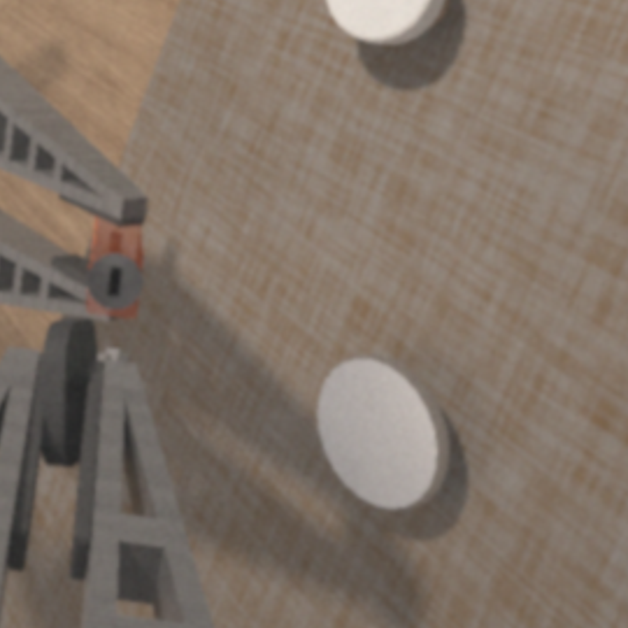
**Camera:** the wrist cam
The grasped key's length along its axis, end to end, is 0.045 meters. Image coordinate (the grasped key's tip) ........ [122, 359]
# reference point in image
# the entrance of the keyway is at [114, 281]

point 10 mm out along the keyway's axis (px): [114, 298]
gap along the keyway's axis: 26 mm
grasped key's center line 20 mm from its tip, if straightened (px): [123, 413]
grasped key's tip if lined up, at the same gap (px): [114, 329]
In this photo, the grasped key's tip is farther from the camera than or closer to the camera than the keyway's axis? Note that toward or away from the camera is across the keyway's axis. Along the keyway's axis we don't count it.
farther
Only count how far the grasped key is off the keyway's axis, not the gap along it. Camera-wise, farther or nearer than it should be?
Farther
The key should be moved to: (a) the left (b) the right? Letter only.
a
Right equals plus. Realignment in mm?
-1 mm
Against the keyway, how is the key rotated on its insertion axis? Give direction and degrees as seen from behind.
Anticlockwise 8°
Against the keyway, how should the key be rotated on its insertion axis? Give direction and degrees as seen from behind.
Clockwise 8°
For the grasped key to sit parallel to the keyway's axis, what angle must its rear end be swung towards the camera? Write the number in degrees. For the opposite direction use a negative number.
-17
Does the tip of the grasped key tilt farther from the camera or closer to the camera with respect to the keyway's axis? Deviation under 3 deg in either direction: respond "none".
farther
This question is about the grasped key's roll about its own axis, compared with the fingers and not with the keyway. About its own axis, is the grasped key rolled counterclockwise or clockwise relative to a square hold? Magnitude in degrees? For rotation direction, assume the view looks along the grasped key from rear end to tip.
6 deg counterclockwise
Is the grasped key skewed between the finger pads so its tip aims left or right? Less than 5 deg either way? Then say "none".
right
